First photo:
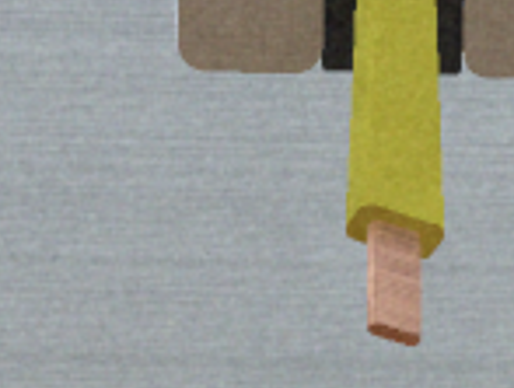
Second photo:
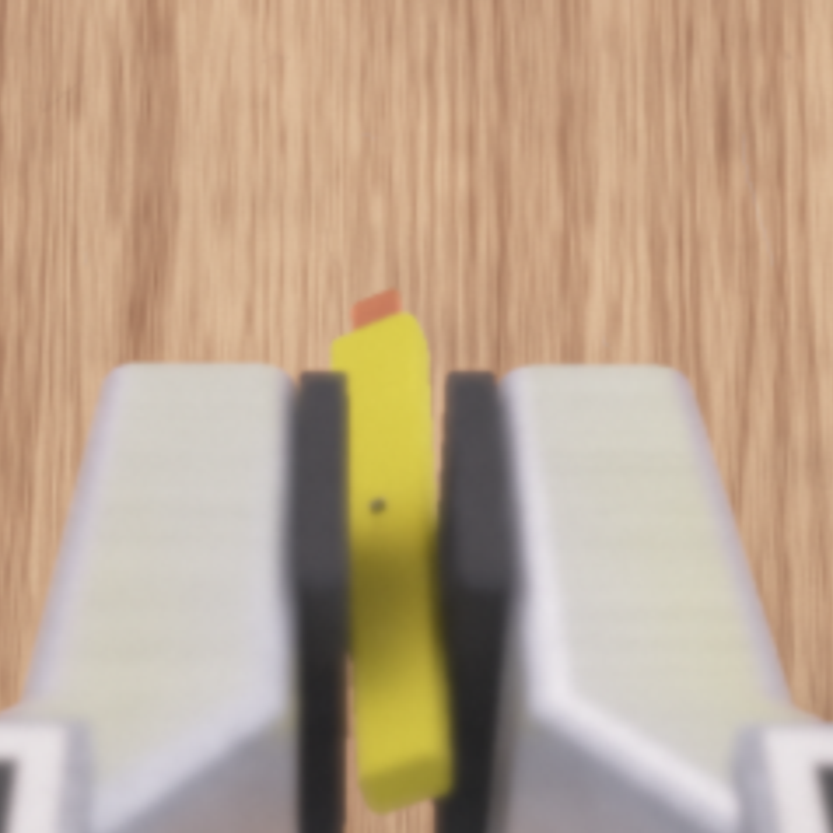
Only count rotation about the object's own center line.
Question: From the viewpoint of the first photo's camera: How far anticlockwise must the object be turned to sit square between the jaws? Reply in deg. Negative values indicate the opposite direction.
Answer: 23
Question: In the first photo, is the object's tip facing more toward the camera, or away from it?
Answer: toward
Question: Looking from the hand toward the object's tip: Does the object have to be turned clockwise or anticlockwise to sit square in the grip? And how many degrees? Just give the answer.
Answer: 23 degrees clockwise
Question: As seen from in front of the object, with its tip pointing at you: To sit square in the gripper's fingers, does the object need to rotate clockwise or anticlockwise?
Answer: anticlockwise
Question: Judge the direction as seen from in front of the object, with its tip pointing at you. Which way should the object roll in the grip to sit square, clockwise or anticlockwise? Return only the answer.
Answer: anticlockwise
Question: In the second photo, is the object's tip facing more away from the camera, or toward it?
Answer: away
